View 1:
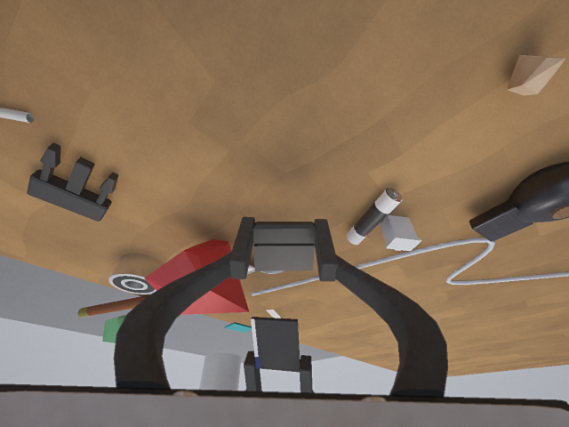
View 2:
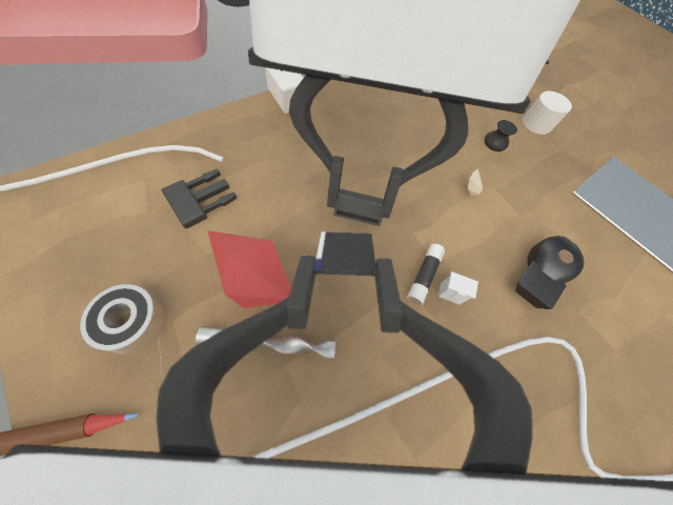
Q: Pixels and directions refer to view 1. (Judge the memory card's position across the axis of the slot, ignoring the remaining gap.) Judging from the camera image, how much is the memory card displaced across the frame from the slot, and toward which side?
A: 4 mm toward the left
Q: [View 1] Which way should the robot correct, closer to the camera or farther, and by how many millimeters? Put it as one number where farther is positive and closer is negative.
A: +6 mm
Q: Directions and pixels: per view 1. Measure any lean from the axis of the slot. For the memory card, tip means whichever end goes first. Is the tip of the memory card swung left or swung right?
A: It's swung left.
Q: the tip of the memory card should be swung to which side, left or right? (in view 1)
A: right
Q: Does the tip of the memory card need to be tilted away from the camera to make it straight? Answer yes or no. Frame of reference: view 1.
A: no
